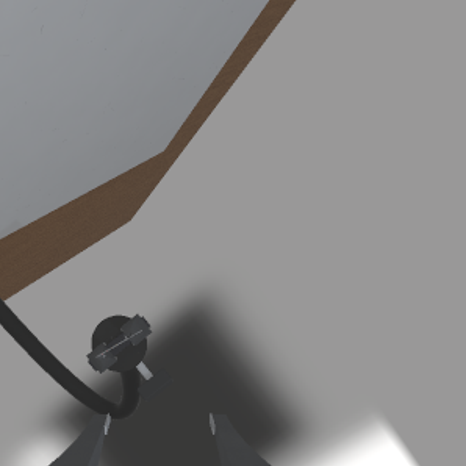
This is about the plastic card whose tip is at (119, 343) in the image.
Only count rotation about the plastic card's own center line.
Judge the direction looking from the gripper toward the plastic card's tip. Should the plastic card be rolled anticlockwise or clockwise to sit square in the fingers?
clockwise
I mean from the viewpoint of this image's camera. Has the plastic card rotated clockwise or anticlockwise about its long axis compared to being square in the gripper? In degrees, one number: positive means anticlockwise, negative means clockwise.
-9
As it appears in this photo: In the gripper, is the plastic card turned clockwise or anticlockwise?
clockwise
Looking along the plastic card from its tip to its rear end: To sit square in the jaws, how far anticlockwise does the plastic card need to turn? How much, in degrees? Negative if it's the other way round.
9
